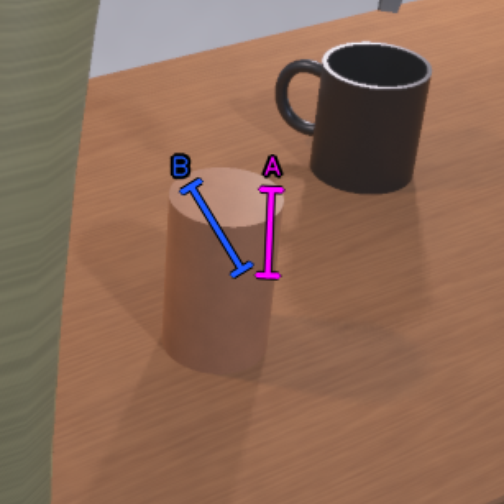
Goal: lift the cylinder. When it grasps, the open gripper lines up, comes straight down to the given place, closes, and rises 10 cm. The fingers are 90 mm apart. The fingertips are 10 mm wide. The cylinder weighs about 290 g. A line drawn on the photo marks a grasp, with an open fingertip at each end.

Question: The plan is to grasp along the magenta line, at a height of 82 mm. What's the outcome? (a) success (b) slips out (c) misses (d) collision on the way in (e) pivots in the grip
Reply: b
